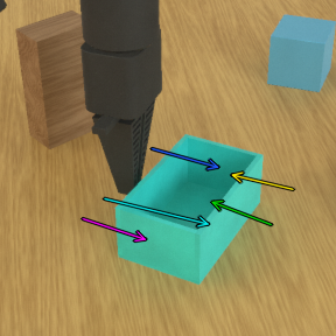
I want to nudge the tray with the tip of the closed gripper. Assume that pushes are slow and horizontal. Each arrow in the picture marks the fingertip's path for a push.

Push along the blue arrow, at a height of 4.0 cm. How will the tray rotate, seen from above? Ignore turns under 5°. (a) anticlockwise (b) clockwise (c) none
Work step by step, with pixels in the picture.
The push goes from (151, 148) to (217, 167).
In the picture, it goes mostly right.
The center of mass is at (192, 210). Projected to the push's height, it's at (192, 187).
The push's line passes above the center of mass.
Pushing right, above the center of mass, turns it clockwise.
Answer: b
